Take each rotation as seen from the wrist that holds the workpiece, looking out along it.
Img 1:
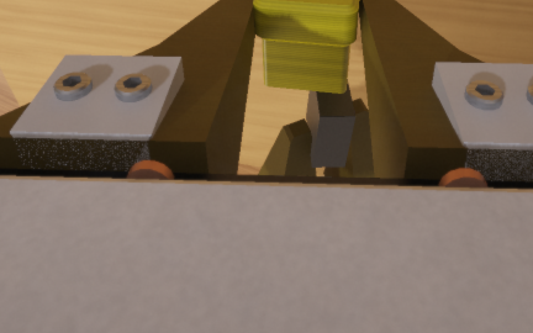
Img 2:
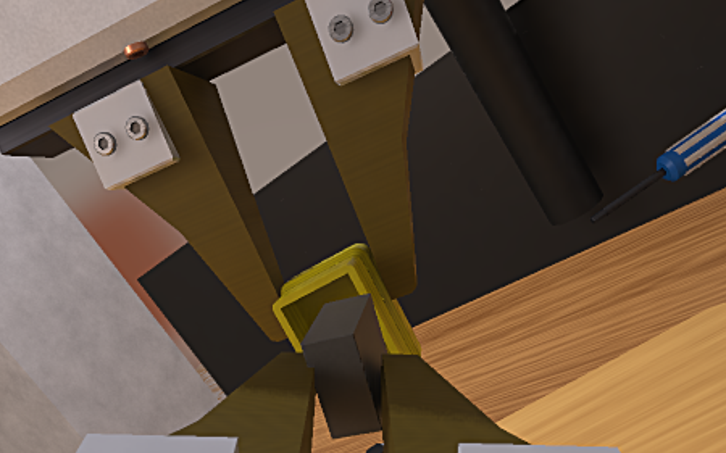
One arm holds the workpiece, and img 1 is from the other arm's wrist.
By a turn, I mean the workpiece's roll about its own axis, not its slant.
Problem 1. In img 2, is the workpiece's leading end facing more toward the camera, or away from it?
away
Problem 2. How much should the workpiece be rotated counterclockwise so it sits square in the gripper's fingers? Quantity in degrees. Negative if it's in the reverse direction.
-17
